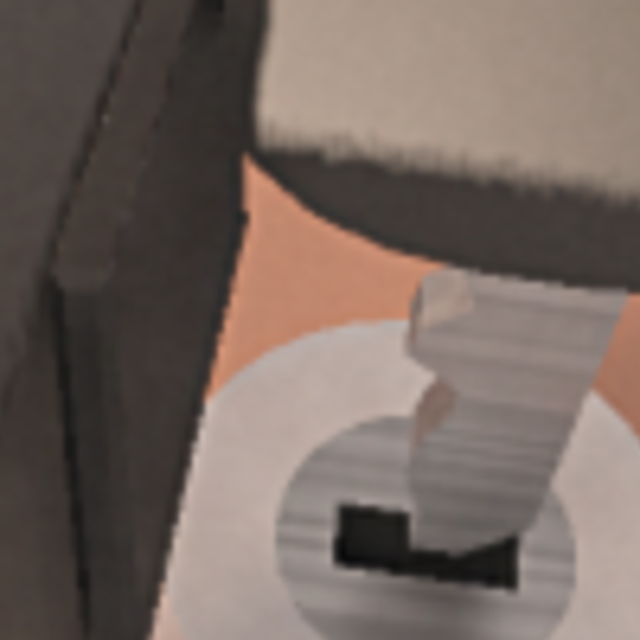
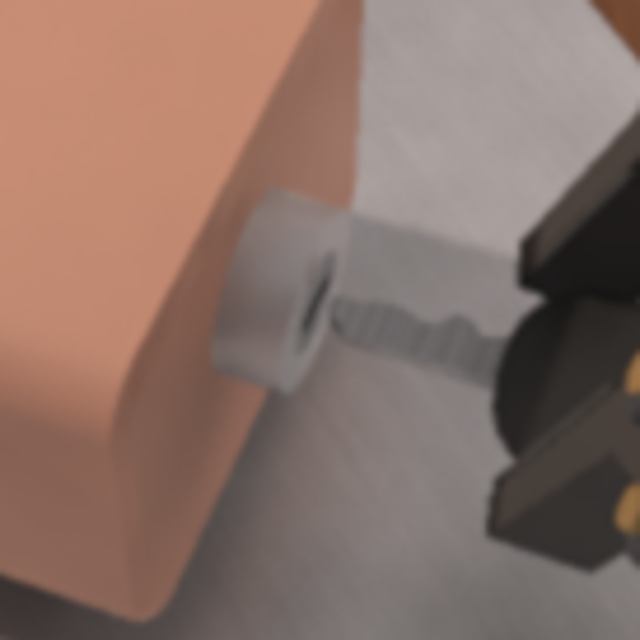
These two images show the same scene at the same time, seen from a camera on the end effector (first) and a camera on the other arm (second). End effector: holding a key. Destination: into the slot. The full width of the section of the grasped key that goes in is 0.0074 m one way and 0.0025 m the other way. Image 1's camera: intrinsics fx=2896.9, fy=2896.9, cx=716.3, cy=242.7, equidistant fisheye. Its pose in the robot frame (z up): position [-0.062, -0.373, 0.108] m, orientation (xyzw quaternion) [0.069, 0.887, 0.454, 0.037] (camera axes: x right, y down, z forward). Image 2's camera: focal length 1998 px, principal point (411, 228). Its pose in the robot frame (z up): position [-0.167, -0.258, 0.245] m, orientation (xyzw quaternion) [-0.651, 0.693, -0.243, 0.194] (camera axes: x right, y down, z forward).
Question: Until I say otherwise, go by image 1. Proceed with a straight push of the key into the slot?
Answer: Yes. It's lined up and straight, so slide it straight in.

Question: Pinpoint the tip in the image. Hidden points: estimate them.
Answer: (435, 524)

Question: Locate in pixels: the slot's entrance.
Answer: (427, 547)

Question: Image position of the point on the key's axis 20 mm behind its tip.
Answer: (527, 266)

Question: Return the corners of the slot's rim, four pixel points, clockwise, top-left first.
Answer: (337, 501), (520, 527), (517, 592), (331, 567)

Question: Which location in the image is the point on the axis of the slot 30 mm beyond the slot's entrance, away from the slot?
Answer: (577, 139)

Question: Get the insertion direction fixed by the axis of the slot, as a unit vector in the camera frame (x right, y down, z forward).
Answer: [-0.26, 0.56, 0.78]

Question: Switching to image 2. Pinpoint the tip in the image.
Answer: (331, 307)

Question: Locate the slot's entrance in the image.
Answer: (316, 301)

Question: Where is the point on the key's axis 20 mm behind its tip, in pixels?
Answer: (489, 356)

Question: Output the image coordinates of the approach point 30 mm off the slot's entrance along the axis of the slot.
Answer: (553, 378)

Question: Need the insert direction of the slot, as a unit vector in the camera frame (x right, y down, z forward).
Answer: [-0.94, -0.30, 0.16]

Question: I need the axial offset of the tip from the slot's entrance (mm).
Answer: 2.0

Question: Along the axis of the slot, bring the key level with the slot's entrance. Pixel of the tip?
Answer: (316, 301)

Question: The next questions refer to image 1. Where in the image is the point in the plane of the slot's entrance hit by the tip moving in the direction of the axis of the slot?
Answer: (427, 547)
